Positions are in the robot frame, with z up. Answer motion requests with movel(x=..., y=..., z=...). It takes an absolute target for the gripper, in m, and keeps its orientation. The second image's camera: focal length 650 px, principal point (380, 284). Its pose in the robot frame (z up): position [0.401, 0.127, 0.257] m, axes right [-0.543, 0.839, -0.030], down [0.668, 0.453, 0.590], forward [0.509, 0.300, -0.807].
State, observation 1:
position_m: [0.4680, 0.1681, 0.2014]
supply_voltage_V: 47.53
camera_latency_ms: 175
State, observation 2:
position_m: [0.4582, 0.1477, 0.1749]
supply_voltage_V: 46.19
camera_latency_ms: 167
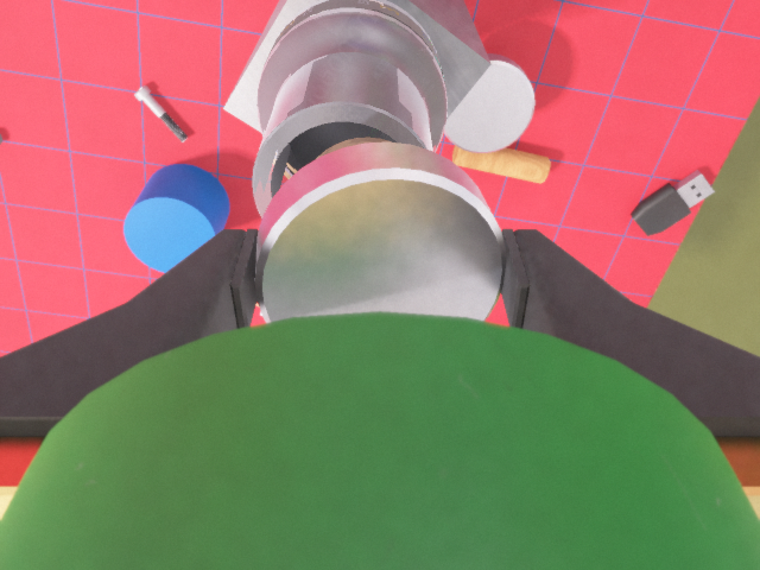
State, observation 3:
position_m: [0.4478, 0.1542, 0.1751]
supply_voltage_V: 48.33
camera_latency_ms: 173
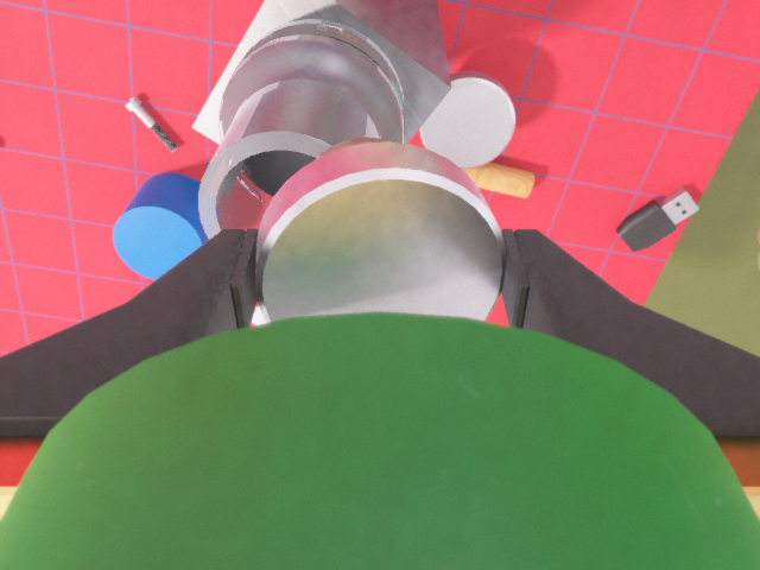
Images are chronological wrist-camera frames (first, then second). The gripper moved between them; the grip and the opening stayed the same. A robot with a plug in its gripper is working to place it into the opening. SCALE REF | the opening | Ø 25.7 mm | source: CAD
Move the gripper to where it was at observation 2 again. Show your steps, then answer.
Now at [0.4478, 0.1542, 0.1751]
Move by [0.0104, -0.0065, -0.0002]
x: 0.4478 + 0.0104 = 0.4582
y: 0.1542 - 0.0065 = 0.1477
z: 0.1751 - 0.0002 = 0.1749
=> movel(x=0.4582, y=0.1477, z=0.1749)
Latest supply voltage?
48.33 V
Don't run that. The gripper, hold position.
movel(x=0.4478, y=0.1542, z=0.1751)
